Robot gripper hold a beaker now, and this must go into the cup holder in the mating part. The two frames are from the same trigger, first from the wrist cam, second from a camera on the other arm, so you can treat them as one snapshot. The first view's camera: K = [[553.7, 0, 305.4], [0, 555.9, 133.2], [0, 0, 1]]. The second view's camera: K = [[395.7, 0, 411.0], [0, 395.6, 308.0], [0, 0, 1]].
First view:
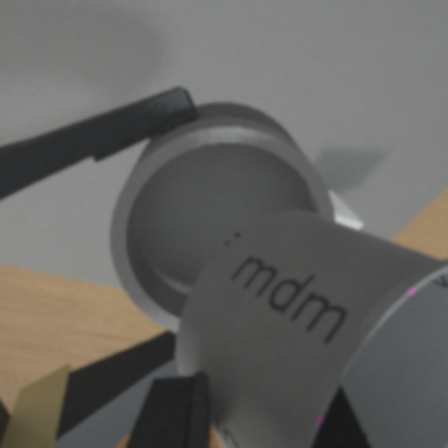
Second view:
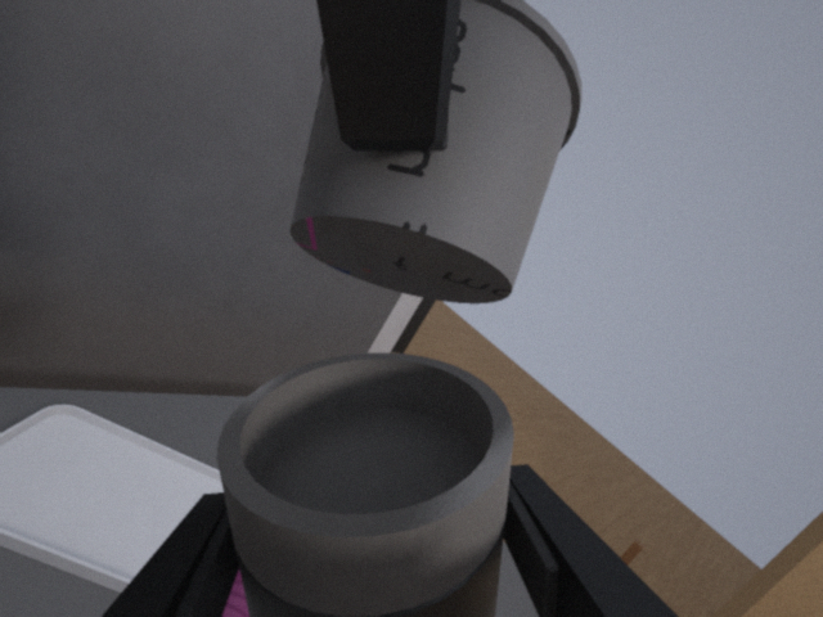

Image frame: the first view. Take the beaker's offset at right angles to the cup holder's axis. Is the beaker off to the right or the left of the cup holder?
It's off to the right.

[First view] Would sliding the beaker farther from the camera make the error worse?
Yes

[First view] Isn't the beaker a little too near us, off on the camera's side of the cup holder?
No

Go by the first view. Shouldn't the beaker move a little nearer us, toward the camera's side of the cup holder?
Yes

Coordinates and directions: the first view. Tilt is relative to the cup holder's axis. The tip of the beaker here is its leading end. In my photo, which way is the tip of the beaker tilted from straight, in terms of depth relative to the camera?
Toward the camera

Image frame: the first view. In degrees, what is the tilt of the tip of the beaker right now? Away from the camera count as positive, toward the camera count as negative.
-12°

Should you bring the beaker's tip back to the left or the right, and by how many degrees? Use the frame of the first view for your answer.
The right, 32°

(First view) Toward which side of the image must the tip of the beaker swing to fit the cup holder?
Right

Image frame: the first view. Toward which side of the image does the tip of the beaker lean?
Left
